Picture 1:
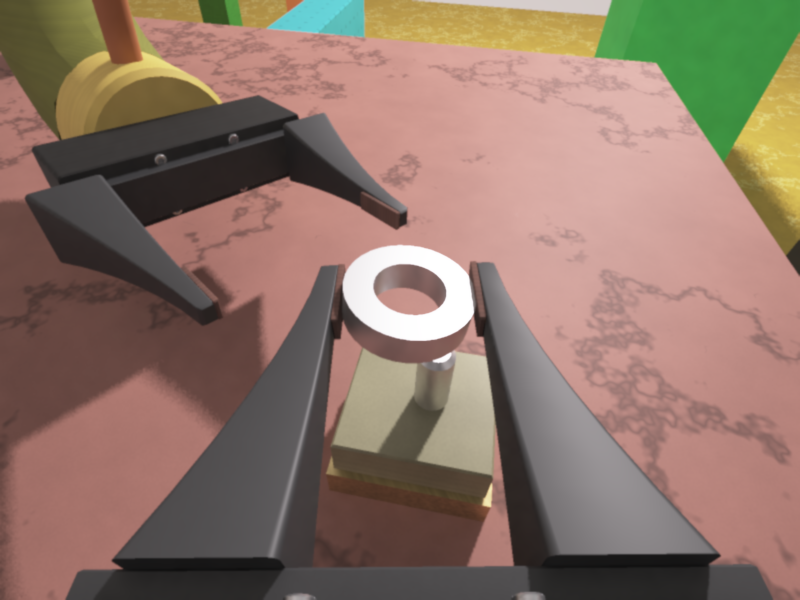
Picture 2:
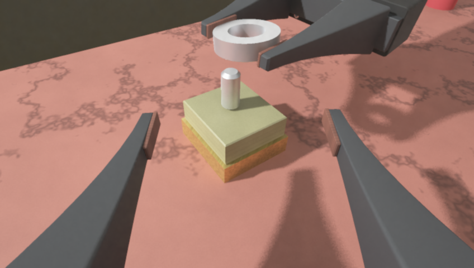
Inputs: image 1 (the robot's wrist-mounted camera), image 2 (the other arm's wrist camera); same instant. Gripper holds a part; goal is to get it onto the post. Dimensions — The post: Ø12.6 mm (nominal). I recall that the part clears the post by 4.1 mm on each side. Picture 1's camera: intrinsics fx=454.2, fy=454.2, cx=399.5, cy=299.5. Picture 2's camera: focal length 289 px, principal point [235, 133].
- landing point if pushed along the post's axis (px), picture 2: [245, 77]
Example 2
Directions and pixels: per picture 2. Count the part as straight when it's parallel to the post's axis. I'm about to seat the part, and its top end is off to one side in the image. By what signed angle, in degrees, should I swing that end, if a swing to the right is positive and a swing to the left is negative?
4°
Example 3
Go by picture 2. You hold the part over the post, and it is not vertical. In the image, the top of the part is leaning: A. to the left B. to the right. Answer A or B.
A
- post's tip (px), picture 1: [437, 351]
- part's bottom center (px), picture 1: [405, 312]
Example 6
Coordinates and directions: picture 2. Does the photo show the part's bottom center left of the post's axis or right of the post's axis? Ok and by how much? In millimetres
right, 9 mm
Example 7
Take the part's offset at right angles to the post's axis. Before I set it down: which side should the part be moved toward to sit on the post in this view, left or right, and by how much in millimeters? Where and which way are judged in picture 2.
Left, 9 millimeters
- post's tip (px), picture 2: [230, 71]
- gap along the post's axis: 19 mm
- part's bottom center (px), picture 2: [246, 47]
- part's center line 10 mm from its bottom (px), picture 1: [410, 288]
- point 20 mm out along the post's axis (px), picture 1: [443, 309]
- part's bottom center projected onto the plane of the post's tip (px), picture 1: [403, 353]
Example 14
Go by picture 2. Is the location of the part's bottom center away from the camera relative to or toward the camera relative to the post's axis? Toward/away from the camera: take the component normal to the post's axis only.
toward
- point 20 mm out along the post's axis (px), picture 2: [231, 41]
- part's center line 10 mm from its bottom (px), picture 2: [246, 30]
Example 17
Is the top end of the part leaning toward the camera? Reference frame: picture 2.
No
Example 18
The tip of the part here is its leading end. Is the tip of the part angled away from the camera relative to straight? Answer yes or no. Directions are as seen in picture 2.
no
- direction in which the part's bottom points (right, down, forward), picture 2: [0.04, 0.77, 0.64]
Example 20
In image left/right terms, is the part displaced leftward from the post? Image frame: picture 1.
Yes
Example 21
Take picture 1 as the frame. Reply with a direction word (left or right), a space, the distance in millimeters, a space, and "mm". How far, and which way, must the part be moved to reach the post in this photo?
right 11 mm
